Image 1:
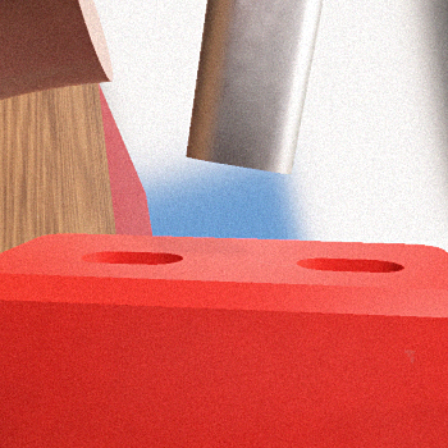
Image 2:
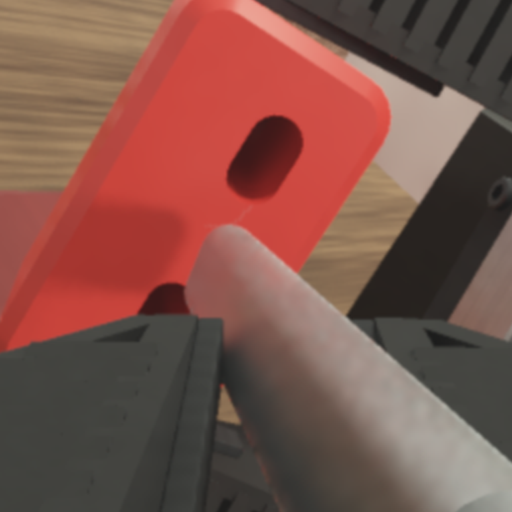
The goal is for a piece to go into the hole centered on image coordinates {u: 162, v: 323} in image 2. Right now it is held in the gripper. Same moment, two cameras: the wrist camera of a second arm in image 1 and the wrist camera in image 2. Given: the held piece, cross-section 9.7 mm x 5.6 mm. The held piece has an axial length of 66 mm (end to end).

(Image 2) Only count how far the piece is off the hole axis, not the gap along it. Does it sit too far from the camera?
No.
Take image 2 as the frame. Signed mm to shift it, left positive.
6.6 mm
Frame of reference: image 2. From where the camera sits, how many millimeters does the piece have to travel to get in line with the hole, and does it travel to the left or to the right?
6.6 mm, to the left
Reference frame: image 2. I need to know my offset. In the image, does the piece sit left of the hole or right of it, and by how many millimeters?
Right of it, 6.6 mm
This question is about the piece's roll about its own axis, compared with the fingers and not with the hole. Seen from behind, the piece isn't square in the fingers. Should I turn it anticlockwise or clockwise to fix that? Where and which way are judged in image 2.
anticlockwise
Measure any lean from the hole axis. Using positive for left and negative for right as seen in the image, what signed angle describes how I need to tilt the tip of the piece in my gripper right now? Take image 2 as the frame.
-4°
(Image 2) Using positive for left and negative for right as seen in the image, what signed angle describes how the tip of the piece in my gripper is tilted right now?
4°
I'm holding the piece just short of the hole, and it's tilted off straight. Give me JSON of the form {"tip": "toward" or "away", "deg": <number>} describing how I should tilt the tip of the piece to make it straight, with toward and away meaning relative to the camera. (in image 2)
{"tip": "toward", "deg": 7}
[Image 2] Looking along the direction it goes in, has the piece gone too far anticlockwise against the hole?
Yes
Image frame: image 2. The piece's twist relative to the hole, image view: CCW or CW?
CCW
